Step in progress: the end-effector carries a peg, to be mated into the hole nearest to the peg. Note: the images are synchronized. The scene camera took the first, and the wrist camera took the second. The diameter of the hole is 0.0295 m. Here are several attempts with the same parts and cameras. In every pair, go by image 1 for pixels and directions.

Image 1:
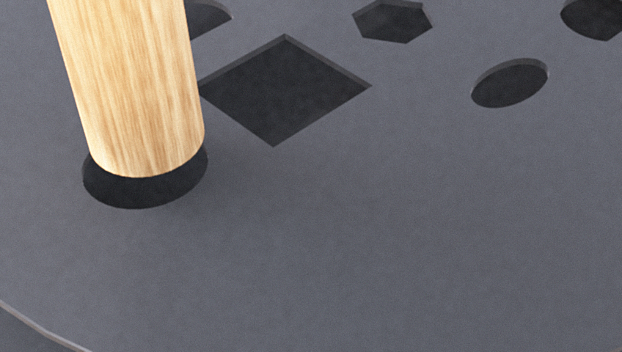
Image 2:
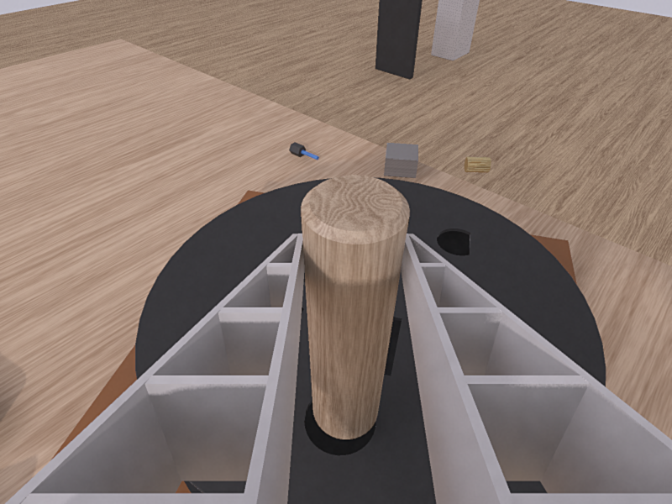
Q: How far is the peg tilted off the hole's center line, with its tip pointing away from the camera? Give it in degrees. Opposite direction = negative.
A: 1.3
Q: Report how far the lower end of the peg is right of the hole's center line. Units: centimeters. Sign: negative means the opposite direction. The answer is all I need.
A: 0.2
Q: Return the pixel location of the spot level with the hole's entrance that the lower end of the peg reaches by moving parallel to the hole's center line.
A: (153, 166)
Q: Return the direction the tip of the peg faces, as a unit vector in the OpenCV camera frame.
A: [0.04, 0.71, 0.70]

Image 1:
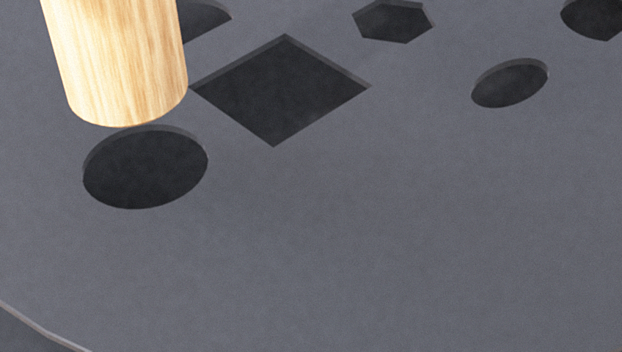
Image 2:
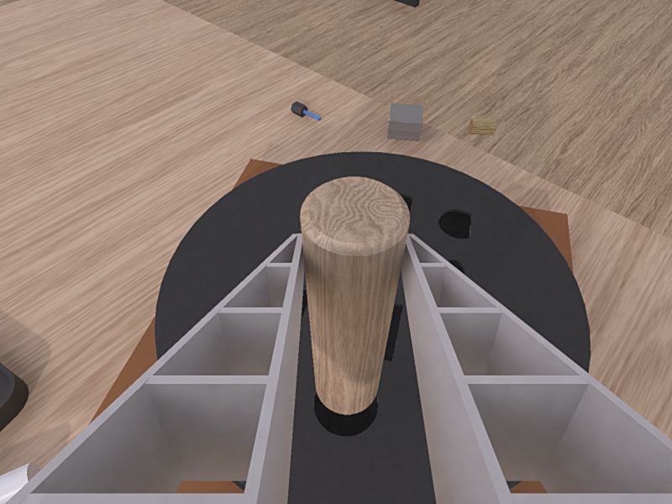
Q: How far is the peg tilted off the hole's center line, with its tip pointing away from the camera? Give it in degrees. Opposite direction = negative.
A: 0.0
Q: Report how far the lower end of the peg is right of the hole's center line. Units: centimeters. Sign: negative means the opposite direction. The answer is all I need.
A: 0.0
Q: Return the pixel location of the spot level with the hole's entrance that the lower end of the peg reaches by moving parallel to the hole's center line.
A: (144, 164)
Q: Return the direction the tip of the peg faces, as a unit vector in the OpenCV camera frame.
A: [0.04, 0.73, 0.68]

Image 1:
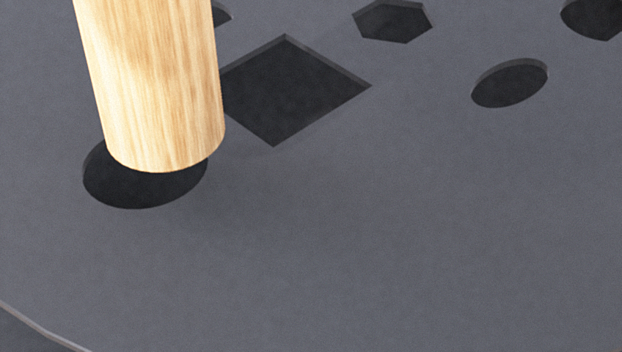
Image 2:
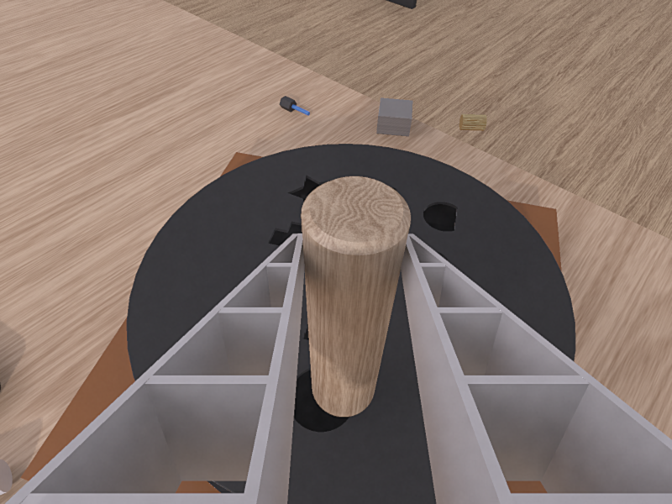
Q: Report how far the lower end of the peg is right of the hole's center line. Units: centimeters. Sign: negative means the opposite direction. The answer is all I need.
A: 0.6
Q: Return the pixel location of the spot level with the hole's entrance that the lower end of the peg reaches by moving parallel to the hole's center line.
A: (174, 179)
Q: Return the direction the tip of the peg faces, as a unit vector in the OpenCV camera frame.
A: [0.03, 0.73, 0.68]

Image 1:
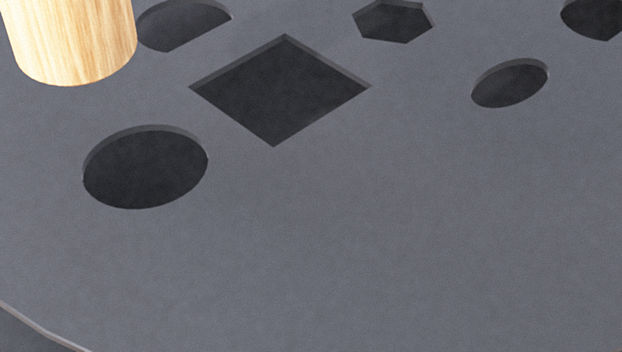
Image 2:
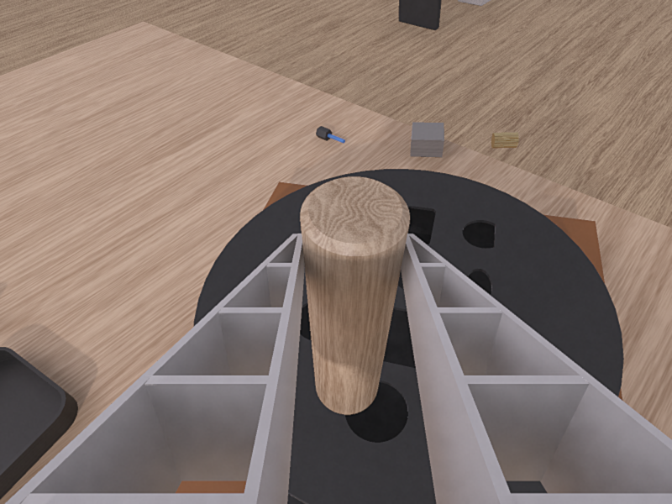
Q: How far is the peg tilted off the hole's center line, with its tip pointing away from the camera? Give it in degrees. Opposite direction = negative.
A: 5.3
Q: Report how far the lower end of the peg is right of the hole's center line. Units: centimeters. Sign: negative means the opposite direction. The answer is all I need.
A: -0.9
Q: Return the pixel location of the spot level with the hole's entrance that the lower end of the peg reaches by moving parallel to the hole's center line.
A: (103, 149)
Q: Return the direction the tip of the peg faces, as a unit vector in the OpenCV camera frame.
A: [0.00, 0.67, 0.74]
